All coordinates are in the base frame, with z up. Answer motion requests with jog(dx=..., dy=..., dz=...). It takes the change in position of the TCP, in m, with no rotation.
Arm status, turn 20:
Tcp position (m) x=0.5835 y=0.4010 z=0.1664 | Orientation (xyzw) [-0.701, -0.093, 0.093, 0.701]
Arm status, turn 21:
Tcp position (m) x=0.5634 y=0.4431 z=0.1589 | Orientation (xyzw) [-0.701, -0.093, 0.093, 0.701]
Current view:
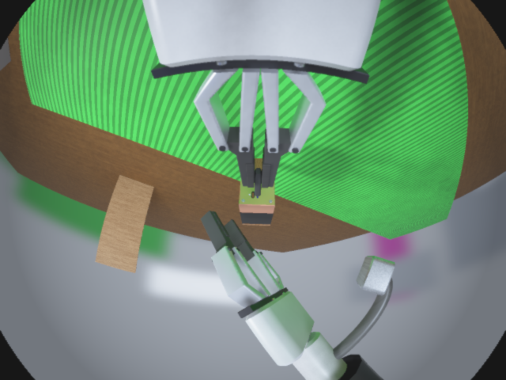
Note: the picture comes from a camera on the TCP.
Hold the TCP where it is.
jog(dx=0.0000, dy=0.0000, dz=0.0000)

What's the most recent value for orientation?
[-0.701, -0.093, 0.093, 0.701]

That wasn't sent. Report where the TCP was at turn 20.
x=0.5835 y=0.4010 z=0.1664
